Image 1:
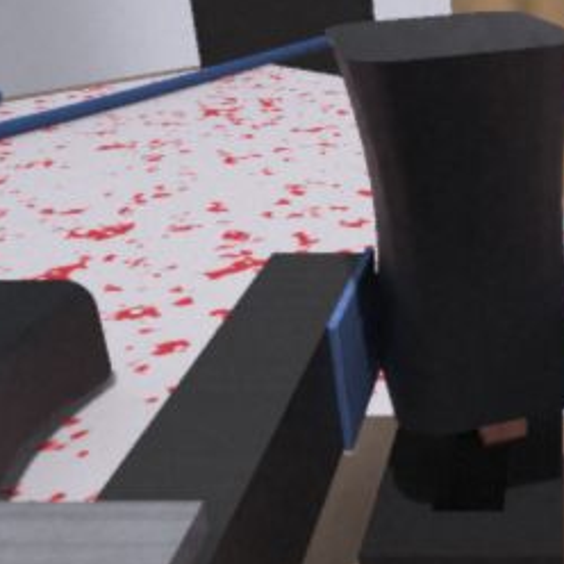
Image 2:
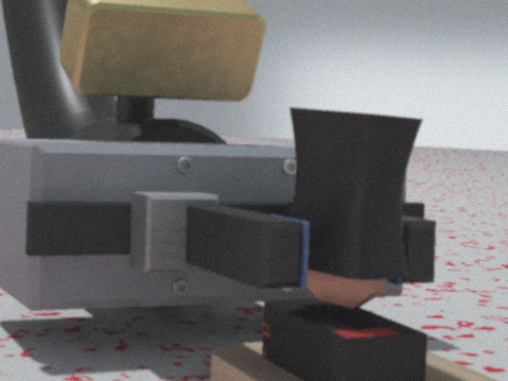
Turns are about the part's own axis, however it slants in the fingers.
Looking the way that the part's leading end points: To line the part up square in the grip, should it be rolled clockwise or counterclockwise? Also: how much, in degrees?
18 degrees clockwise

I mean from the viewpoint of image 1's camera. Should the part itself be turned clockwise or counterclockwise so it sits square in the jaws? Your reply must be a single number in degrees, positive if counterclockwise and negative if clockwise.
-18

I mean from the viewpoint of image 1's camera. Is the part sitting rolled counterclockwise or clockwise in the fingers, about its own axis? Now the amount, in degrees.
18 degrees counterclockwise
